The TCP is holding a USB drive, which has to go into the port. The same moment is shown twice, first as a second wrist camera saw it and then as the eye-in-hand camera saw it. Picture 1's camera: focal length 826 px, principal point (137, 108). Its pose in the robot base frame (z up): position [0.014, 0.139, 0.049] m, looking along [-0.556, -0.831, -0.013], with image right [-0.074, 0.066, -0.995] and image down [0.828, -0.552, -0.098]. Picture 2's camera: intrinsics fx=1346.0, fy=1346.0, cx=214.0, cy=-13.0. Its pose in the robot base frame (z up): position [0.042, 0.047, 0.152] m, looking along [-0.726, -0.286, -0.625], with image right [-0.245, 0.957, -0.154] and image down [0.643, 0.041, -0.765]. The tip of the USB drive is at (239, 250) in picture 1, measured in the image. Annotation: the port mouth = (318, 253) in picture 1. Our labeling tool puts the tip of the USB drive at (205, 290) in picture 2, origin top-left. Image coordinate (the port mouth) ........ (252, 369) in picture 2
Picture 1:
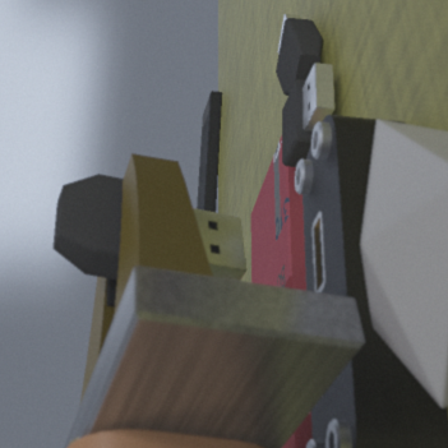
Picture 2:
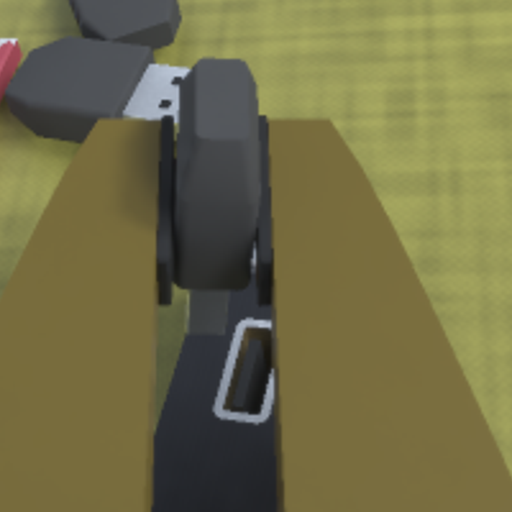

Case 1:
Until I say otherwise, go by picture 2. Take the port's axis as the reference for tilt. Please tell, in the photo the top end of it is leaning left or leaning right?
right

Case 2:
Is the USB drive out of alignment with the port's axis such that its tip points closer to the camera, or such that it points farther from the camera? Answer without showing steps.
Farther

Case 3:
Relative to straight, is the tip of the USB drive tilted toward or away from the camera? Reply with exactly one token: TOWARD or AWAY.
AWAY

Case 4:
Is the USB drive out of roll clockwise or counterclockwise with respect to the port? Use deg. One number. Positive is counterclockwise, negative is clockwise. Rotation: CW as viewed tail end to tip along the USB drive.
+14

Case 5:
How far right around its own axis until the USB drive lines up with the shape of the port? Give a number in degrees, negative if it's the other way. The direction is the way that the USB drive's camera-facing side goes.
-14

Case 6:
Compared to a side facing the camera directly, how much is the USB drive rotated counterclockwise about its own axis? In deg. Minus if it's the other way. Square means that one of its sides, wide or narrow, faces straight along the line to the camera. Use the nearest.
+4

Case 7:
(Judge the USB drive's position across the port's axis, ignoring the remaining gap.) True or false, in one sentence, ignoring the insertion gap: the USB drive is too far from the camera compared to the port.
True, it is too far from the camera.

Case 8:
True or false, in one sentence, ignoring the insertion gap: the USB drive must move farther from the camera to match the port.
False, it must not move farther from the camera.
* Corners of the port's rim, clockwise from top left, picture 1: (320, 216), (323, 281), (316, 292), (313, 227)
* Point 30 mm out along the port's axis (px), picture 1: (147, 237)
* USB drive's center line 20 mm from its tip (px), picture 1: (132, 230)
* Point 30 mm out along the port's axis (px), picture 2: (214, 205)
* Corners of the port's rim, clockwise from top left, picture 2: (245, 325), (281, 329), (260, 415), (221, 410)
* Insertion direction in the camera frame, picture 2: [0.15, 0.76, 0.63]
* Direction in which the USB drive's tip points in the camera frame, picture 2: [-0.05, 0.73, 0.68]
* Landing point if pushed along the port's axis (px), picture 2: (222, 357)
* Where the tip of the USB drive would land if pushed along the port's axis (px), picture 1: (312, 257)

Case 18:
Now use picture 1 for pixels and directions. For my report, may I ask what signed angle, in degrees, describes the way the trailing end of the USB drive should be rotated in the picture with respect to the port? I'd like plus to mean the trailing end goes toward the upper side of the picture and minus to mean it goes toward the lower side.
-5°

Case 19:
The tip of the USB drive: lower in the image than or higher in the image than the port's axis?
Lower

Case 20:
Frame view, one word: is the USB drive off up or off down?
down
